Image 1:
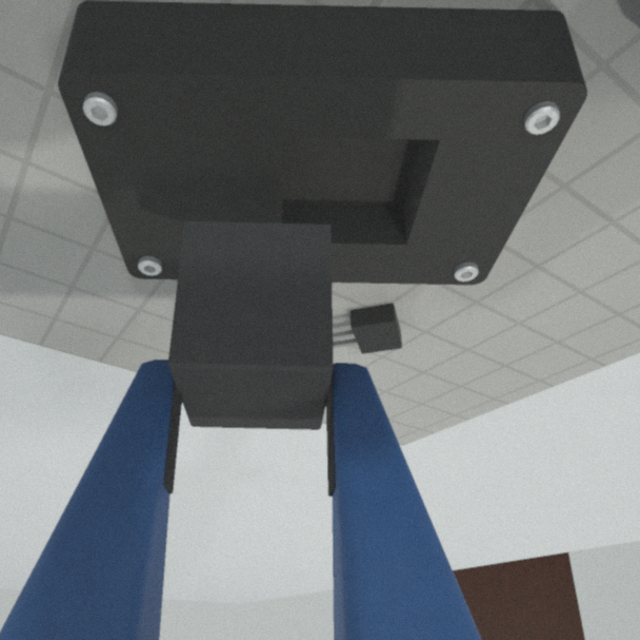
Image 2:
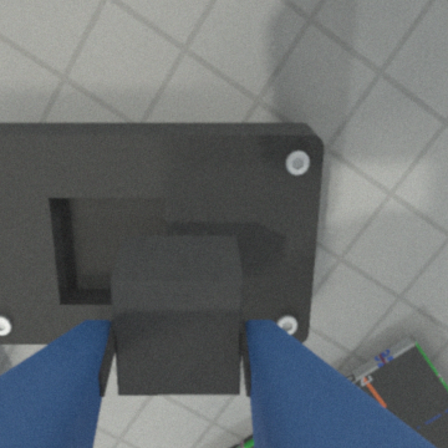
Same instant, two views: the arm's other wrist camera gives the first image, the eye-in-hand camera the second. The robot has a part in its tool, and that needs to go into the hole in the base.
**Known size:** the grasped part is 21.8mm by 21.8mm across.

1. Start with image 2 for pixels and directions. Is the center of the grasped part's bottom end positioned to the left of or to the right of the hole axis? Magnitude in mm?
16.1 mm right
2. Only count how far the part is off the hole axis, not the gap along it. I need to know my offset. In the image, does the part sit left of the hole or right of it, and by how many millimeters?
Right of it, 16.1 mm
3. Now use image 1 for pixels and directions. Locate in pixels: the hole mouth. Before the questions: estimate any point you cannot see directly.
(352, 196)
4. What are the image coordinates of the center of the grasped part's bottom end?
(259, 266)
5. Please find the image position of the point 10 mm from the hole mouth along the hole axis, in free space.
(354, 240)
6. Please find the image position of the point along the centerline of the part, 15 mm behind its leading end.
(256, 344)
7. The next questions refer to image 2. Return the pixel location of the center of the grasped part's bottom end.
(180, 287)
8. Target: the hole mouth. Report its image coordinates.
(110, 253)
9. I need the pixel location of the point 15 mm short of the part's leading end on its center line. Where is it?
(179, 317)
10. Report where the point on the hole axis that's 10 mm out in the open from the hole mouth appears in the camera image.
(105, 269)
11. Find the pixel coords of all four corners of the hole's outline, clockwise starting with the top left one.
(48, 197), (165, 197), (168, 305), (60, 305)
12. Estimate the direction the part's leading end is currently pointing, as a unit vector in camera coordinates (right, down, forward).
[-0.01, -0.46, 0.89]
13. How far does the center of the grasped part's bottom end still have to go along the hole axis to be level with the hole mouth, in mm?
16.9 mm
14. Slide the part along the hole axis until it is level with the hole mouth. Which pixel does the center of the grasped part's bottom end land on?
(182, 258)
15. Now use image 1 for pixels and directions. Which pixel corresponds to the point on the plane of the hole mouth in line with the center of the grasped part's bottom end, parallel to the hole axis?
(262, 189)
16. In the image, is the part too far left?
Yes
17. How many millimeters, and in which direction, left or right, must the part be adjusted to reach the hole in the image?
16.2 mm, right
